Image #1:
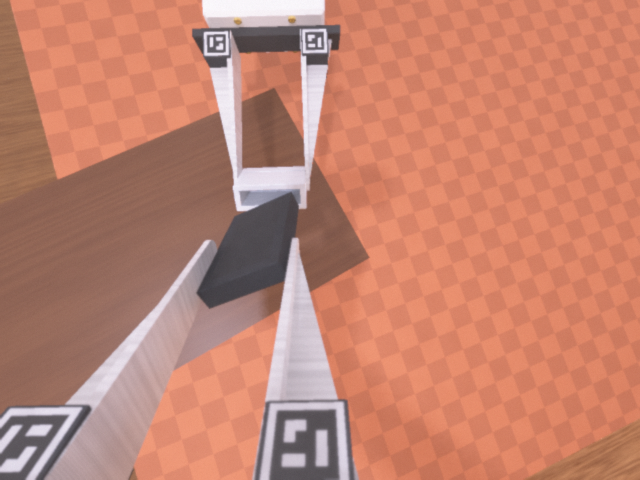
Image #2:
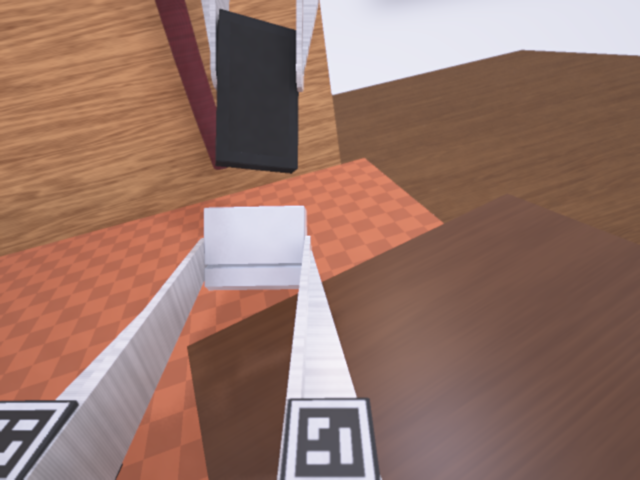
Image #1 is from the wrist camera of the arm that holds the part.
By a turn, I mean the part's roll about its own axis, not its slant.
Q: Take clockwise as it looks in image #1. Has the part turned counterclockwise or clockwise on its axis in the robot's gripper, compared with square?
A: Counterclockwise
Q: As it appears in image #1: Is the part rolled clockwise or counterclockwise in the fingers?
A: Counterclockwise
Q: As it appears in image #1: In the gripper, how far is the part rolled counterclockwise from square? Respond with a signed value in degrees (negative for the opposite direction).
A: 22.9
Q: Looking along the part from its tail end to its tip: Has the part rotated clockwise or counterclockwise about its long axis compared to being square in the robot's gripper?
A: Counterclockwise
